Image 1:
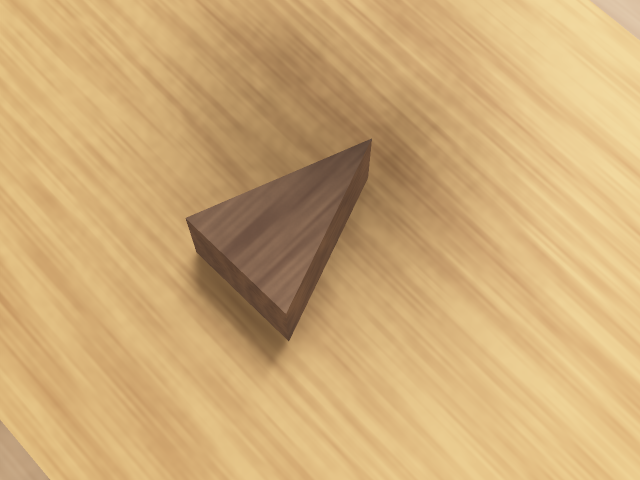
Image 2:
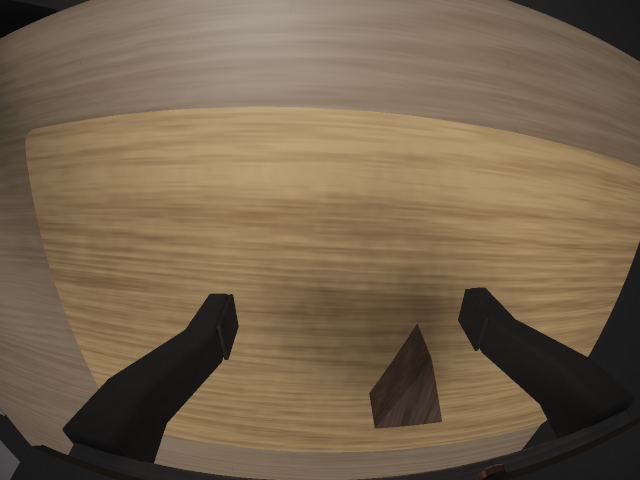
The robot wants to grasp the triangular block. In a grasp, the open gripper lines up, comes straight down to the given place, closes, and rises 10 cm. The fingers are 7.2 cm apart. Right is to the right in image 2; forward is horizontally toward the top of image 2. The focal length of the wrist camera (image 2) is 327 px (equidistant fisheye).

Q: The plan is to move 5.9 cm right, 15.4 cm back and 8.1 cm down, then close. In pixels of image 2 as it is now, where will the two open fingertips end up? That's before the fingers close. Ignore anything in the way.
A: (360, 405) and (446, 397)

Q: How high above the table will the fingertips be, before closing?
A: 1.1 cm

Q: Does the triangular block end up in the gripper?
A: Yes

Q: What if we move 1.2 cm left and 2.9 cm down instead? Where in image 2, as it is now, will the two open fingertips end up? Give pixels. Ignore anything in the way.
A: (221, 266) and (405, 264)

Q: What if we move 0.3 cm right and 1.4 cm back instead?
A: (249, 344) and (459, 336)

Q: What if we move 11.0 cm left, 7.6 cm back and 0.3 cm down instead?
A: (75, 402) and (186, 426)

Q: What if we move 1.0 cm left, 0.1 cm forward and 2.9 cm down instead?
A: (226, 264) and (411, 261)

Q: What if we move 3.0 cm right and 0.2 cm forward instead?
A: (333, 305) and (534, 293)

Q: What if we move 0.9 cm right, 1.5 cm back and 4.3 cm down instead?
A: (281, 281) and (438, 277)

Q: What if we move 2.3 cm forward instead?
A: (226, 242) and (475, 239)

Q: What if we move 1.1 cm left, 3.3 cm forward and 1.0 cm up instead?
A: (171, 224) and (461, 221)
